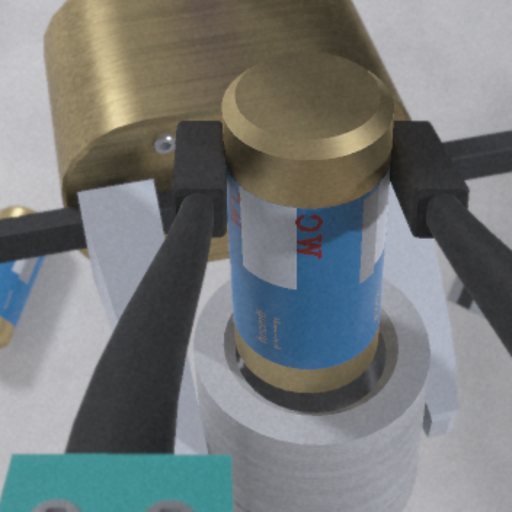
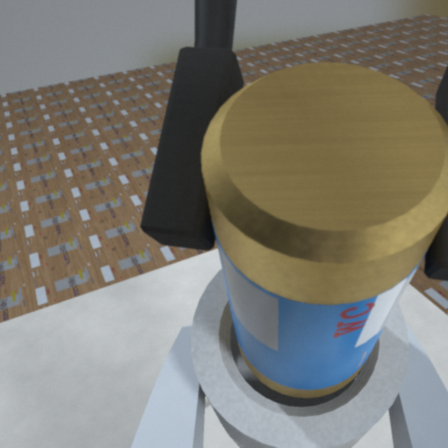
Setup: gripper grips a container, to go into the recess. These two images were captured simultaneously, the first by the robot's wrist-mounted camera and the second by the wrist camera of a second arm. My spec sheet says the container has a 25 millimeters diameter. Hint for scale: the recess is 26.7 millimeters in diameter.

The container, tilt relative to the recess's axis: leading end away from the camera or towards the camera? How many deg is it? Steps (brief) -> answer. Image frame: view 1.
Leading end at (305, 340)
50 mm back along its center line: (307, 119)
If it were straight, that would be at (306, 119)
The difference has a component of 0.0 px away from the camera
At about 4.22 px/mm, that's 0.0 / 4.22 = 0.0 mm
Its rear end leans asin(0.0 / 50) = 0° that way
So: 0 degrees
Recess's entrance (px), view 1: (310, 341)
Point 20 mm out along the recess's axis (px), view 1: (310, 262)
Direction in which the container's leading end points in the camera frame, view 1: [0.06, 0.81, 0.59]
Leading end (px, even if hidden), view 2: (302, 332)
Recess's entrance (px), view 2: (298, 332)
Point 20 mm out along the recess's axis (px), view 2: (303, 288)
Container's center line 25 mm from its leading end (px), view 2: (310, 275)
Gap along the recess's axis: 0.2 mm
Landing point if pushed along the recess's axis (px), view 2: (302, 332)
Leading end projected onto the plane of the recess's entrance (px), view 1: (305, 341)
